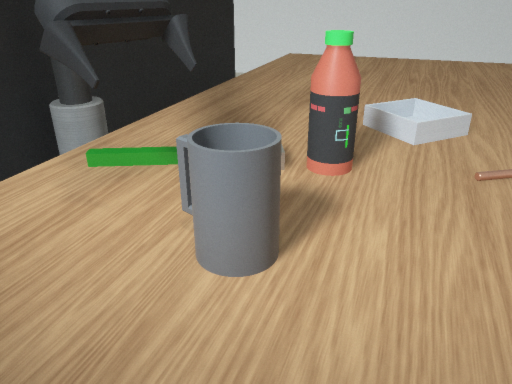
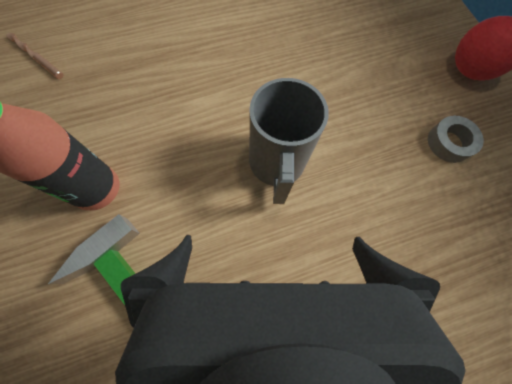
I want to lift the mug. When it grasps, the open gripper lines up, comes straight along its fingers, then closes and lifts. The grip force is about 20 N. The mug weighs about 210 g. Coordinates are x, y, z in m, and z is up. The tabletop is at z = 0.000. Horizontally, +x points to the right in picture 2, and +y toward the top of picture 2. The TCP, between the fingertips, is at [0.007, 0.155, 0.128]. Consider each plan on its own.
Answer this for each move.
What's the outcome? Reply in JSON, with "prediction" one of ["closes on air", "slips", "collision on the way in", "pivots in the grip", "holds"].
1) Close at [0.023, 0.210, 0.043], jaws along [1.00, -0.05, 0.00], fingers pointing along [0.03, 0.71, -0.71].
{"prediction": "holds"}
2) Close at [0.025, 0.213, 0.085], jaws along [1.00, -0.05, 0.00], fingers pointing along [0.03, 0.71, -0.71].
{"prediction": "holds"}
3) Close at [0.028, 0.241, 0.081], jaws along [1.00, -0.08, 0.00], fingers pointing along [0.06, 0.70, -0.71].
{"prediction": "holds"}
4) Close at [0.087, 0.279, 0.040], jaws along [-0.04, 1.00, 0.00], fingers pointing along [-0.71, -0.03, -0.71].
{"prediction": "closes on air"}
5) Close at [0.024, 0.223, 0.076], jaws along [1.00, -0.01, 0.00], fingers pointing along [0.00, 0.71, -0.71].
{"prediction": "holds"}
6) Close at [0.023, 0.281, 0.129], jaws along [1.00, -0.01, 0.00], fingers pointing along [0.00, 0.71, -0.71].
{"prediction": "closes on air"}
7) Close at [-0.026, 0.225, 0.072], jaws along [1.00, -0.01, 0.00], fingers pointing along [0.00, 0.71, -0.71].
{"prediction": "collision on the way in"}
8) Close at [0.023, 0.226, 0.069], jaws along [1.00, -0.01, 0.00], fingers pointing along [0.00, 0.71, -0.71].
{"prediction": "holds"}
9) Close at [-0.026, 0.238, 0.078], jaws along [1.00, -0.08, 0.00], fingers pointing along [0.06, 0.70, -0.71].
{"prediction": "collision on the way in"}
